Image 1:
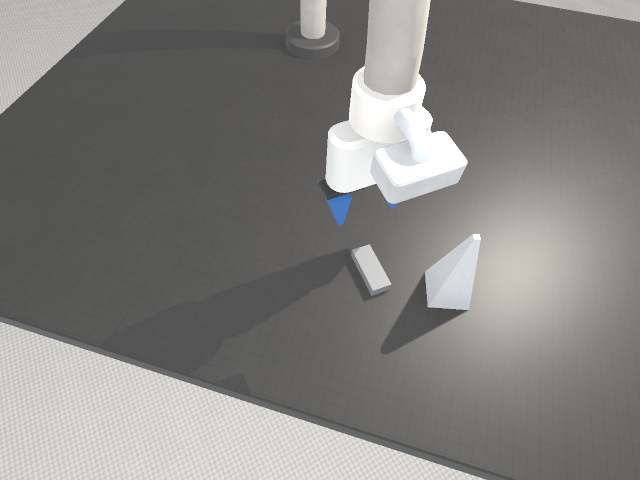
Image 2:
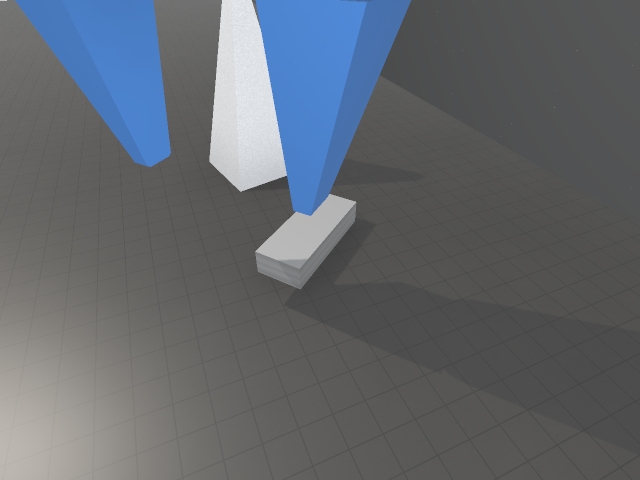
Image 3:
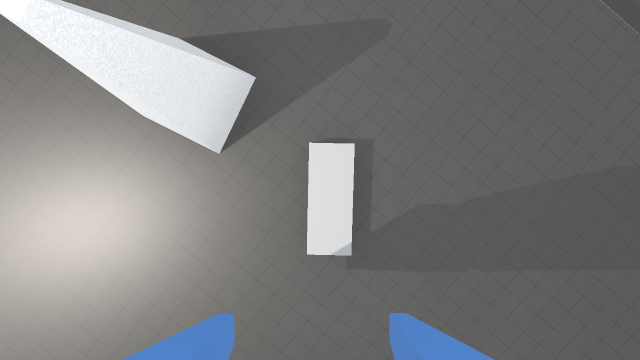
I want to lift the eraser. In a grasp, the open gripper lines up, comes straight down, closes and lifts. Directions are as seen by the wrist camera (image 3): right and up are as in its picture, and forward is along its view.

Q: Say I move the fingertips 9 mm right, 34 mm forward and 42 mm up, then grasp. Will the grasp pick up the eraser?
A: No

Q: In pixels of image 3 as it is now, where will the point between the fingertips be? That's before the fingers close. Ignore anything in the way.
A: [332, 205]
